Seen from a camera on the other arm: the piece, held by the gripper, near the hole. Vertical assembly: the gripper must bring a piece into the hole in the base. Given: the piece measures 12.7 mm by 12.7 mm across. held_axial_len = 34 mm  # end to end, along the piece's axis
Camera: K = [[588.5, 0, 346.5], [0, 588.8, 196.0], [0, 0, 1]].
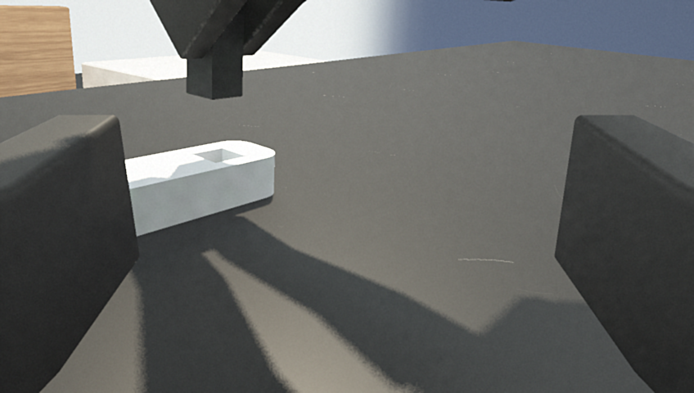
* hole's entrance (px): [219, 155]
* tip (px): [214, 95]
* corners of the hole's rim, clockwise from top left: [191, 153], [222, 147], [246, 156], [215, 163]
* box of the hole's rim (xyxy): [191, 147, 246, 163]
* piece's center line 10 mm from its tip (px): [214, 64]
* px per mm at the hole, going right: 3.0
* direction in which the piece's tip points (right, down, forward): [-0.08, 0.94, 0.33]
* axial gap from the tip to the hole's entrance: 20.3 mm
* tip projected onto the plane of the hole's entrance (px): [215, 155]
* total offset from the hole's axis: 1.3 mm
